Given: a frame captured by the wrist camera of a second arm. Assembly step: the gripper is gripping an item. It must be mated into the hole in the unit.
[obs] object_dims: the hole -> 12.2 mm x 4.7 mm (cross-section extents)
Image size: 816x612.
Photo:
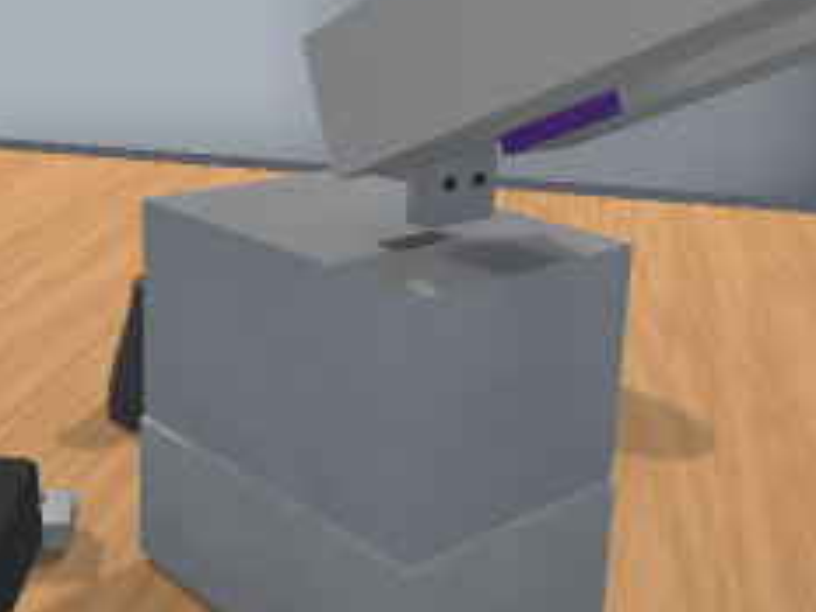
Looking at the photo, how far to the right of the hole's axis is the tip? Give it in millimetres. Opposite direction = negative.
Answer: 4.2
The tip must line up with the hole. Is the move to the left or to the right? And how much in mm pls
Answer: 4.2 mm left
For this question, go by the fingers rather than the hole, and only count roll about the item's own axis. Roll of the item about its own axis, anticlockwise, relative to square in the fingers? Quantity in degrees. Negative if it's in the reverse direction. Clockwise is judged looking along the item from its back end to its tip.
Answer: 0
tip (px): (450, 219)
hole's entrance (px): (417, 239)
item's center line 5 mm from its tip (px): (452, 183)
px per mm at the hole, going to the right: 7.5
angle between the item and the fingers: 65°
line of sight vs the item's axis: 76°
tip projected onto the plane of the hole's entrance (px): (449, 241)
